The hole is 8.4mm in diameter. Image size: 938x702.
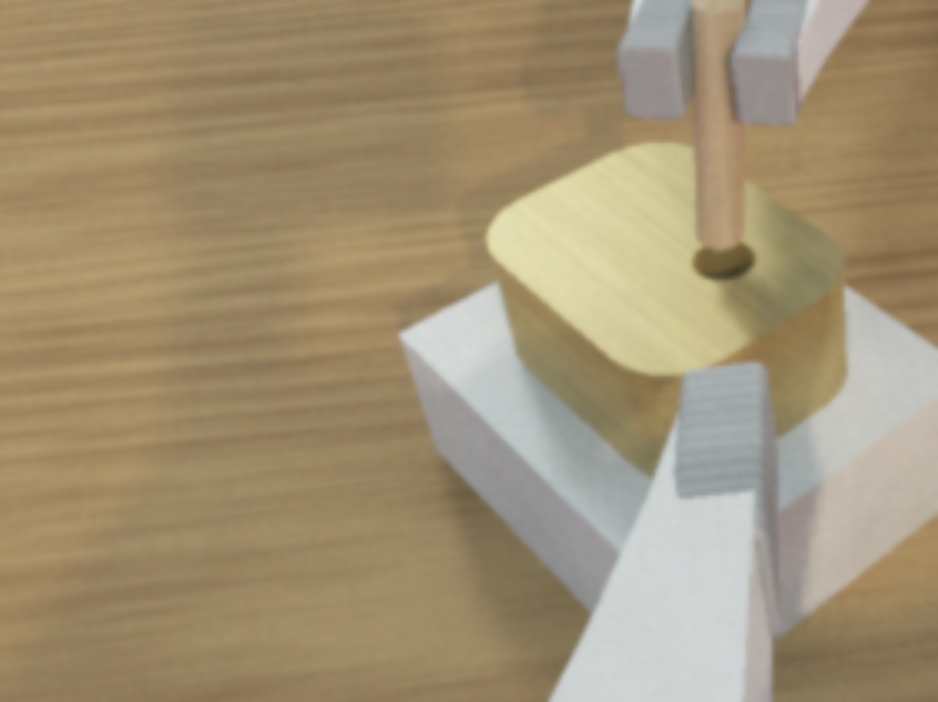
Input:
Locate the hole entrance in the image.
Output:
(723, 259)
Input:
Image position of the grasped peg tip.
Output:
(720, 241)
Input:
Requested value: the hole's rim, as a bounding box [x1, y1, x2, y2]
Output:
[691, 239, 756, 280]
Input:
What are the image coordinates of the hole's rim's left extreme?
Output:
(691, 263)
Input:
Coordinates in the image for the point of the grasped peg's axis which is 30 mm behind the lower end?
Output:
(718, 24)
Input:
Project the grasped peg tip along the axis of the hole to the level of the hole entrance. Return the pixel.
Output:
(722, 262)
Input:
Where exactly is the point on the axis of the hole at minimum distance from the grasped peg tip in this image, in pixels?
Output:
(721, 238)
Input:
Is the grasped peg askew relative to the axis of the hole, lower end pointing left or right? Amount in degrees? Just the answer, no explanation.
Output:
left, 5 degrees
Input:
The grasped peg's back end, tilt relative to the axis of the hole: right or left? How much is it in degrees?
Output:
right, 5 degrees
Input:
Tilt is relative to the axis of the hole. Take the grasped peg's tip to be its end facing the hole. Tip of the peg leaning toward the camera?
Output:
Yes
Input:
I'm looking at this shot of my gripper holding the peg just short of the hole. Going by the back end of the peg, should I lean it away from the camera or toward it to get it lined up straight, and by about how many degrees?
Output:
Toward the camera, 5°
